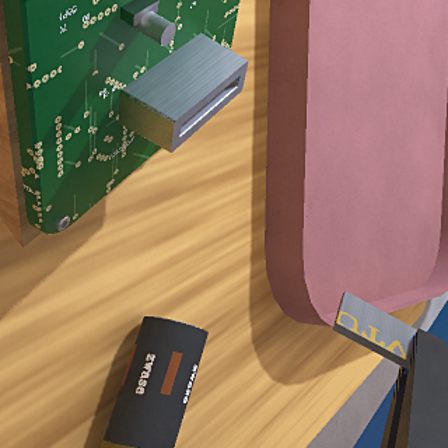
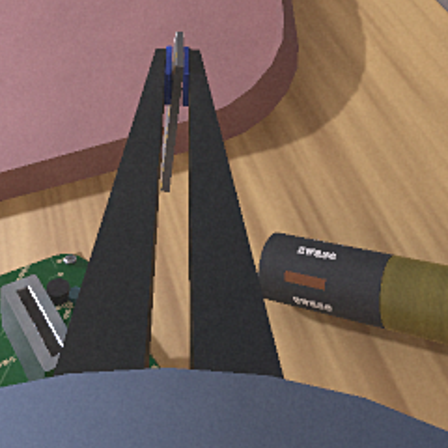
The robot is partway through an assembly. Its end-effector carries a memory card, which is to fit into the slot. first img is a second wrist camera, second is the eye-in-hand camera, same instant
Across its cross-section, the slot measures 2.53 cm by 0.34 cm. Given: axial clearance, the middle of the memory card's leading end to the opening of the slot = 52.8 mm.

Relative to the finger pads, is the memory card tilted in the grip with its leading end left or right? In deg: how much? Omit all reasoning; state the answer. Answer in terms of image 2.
left, 5°
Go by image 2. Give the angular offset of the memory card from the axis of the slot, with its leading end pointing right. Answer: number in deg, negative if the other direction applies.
-2
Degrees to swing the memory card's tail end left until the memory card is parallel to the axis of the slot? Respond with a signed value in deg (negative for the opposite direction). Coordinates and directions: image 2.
2
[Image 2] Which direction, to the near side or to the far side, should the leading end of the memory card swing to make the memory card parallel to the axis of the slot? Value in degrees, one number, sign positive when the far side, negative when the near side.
7
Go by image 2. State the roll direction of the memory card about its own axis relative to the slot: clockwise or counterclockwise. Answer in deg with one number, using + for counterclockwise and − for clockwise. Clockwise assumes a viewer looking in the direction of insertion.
-33
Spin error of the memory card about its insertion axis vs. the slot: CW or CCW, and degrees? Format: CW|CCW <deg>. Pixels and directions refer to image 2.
CW 33
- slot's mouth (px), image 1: [211, 104]
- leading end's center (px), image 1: [339, 308]
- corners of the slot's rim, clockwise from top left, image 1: [182, 125], [239, 76], [237, 86], [180, 135]
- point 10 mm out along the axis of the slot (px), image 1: [246, 125]
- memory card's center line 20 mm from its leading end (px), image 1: [403, 343]
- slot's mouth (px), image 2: [39, 319]
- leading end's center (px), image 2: [165, 166]
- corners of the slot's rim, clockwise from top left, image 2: [16, 290], [28, 286], [64, 350], [52, 356]
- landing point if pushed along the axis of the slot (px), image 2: [151, 325]
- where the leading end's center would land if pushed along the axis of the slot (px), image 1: [162, 209]
